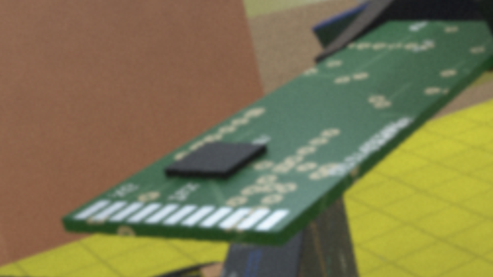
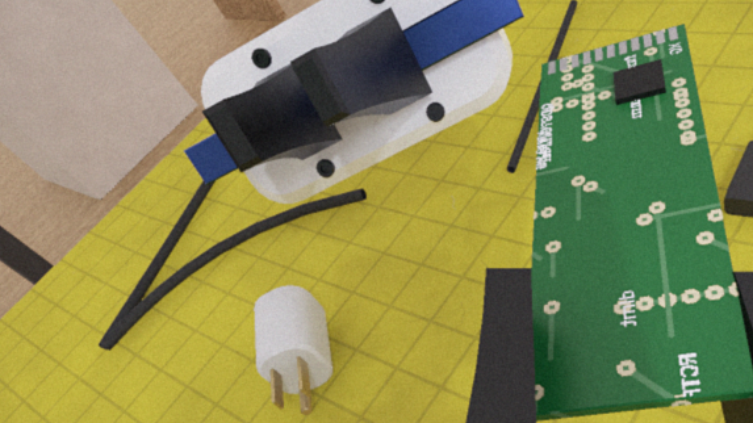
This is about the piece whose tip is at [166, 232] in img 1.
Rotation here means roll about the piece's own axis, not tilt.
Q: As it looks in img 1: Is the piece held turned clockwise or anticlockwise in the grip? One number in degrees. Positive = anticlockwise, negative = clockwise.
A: -20
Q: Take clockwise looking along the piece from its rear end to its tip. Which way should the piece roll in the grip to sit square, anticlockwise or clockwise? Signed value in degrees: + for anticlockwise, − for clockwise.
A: -20
